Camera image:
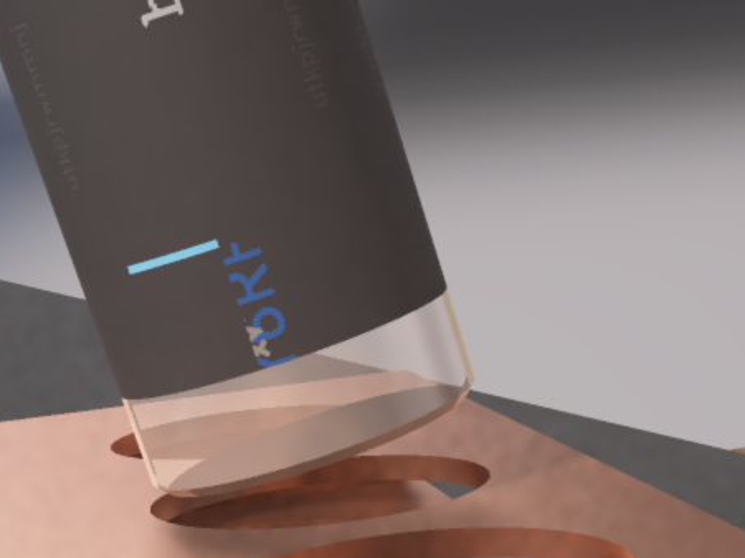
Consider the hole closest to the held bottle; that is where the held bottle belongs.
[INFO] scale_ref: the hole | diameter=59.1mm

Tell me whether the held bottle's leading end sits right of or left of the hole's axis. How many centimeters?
right, 0.03 cm

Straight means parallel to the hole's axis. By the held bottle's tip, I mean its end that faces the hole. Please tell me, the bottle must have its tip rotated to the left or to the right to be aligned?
To the left.

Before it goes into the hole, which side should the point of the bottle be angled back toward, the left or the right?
It should be angled back toward the left.

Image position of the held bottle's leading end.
x=316, y=439

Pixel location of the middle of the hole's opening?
x=320, y=489

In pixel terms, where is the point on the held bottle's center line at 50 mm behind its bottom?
x=221, y=154

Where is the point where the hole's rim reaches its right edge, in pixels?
x=489, y=471

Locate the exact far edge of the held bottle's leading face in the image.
x=313, y=414

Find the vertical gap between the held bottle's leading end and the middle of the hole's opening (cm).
0.88 cm

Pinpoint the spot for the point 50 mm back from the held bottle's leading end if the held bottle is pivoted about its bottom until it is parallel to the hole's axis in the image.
x=284, y=141

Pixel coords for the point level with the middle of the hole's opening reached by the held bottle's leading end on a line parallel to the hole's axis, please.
x=321, y=489
